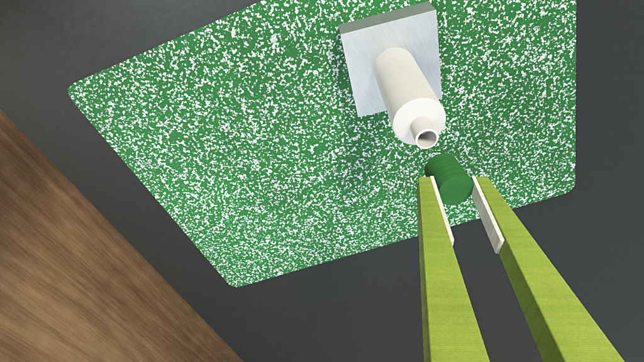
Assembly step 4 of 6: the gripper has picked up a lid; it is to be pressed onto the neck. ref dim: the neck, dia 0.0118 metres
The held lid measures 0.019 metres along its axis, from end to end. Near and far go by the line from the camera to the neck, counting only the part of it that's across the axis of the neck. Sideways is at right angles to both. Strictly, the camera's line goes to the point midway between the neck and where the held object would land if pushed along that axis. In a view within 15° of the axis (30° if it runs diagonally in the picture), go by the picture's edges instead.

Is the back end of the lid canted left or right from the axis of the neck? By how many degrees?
5.6° right
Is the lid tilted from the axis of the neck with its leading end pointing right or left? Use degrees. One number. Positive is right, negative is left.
-5.6
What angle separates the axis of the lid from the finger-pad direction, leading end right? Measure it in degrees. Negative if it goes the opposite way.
-8.7
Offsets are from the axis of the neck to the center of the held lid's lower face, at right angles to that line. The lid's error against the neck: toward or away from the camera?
Away
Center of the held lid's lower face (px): (440, 167)
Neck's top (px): (427, 139)
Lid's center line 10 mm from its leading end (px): (448, 179)
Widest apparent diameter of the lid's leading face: 35 px
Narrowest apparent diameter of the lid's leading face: 26 px
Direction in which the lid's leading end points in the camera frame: [-0.13, -0.58, 0.80]
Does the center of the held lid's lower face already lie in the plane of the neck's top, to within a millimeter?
No
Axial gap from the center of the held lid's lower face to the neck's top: 2.1 cm
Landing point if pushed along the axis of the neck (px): (429, 143)
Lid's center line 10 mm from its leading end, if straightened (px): (446, 180)
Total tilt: 5.7°
